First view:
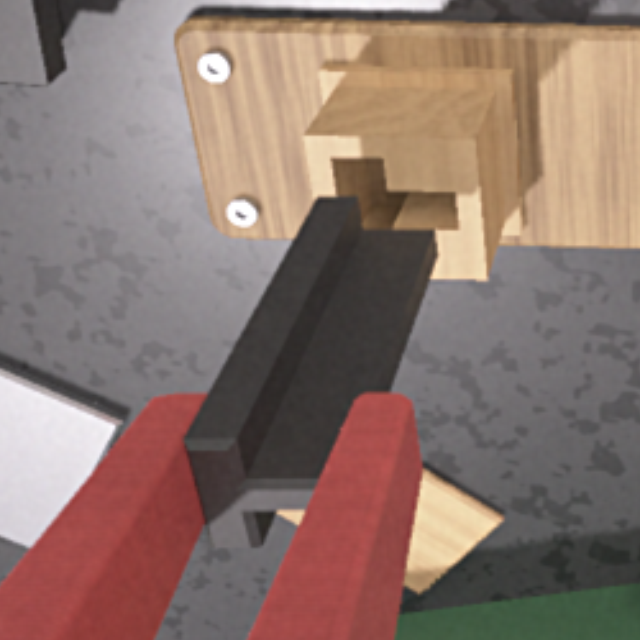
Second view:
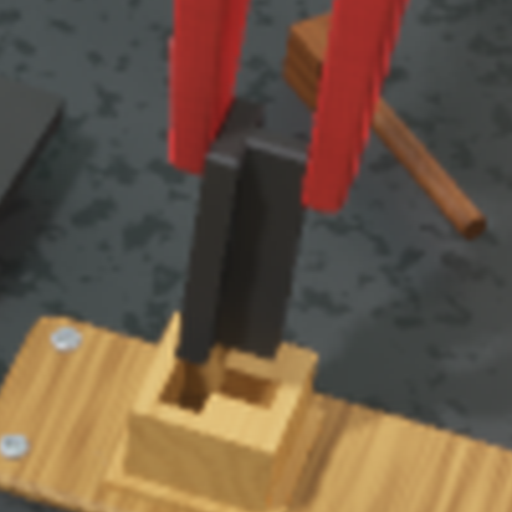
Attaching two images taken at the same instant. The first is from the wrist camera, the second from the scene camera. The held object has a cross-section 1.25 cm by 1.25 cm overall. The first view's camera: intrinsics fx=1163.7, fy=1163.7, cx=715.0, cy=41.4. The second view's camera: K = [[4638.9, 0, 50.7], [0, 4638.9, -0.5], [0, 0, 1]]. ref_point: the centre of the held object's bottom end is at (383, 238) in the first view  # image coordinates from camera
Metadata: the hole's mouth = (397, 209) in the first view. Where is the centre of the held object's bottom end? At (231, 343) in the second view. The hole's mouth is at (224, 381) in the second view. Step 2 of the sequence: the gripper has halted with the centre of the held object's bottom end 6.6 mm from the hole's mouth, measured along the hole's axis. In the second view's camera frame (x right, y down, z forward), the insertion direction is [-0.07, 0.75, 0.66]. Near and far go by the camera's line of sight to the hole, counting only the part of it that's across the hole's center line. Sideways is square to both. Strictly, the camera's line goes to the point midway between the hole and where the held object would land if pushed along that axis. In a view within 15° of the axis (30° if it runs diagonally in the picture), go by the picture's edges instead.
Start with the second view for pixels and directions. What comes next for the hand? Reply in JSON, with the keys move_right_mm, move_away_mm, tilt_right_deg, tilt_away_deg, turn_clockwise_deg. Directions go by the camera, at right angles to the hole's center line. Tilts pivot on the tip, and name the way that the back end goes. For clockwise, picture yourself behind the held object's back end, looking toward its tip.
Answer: {"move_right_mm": -0.3, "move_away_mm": -0.6, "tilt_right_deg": -1, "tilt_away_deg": 0, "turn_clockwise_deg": 1}
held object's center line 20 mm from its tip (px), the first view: (330, 359)
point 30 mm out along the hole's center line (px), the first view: (314, 388)
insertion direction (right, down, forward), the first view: [0.02, -0.43, 0.90]
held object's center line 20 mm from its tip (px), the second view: (250, 234)
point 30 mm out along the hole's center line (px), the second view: (247, 217)
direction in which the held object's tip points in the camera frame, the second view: [-0.09, 0.74, 0.66]
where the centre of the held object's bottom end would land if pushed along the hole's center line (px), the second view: (226, 378)
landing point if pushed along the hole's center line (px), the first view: (398, 205)
